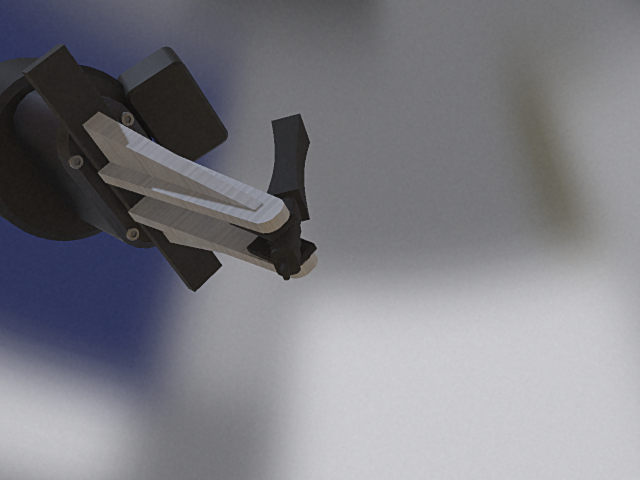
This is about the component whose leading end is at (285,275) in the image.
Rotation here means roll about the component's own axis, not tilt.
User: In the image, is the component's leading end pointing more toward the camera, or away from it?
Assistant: toward

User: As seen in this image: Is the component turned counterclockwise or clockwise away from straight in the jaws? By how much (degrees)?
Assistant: 9 degrees clockwise
